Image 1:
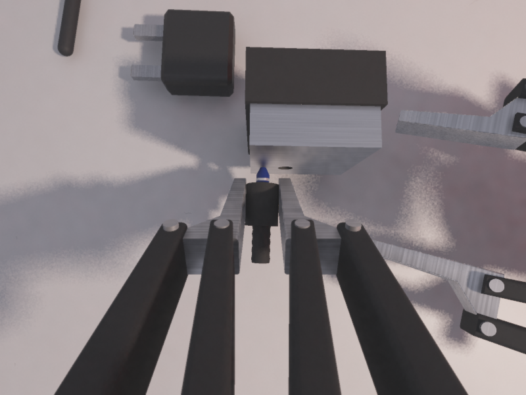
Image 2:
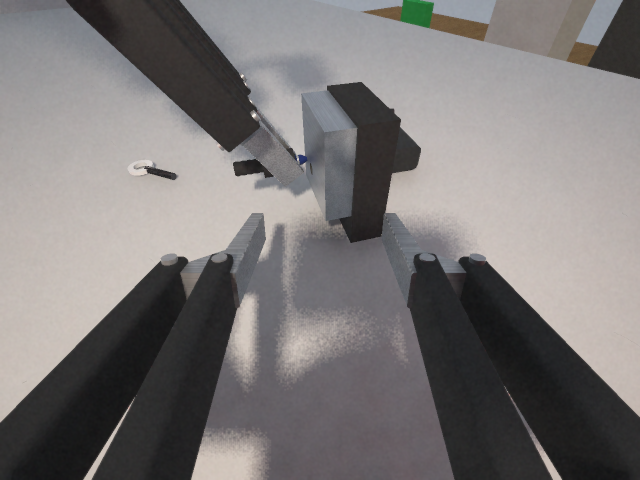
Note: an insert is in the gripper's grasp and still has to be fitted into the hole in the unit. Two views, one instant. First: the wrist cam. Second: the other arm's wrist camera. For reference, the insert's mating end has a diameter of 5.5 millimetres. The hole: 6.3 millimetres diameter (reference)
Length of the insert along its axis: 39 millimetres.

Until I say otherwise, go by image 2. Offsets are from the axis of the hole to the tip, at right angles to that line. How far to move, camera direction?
7.6 mm toward the camera.
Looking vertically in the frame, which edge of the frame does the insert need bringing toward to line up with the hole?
The bottom edge
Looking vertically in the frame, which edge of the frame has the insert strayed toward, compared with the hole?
The top edge
